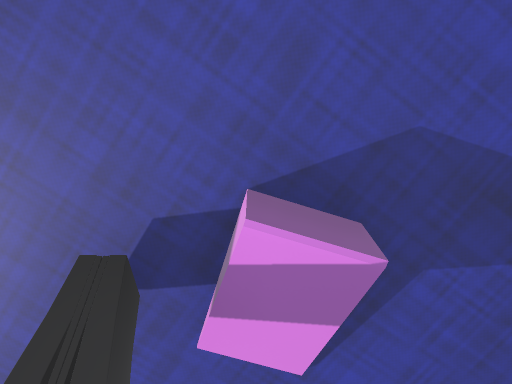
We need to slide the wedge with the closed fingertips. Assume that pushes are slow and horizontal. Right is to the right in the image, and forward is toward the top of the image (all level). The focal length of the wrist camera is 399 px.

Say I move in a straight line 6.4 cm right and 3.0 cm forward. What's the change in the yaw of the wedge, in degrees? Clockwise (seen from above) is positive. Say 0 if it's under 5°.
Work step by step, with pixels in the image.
The push goes from [111, 276] to [326, 181].
In the image, it goes mostly right.
The center of mass is at [285, 279]. Projected to the push's height, it's at [284, 274].
The push's line passes above the center of mass.
Pushing right, above the center of mass, turns it clockwise.
Answer: 35
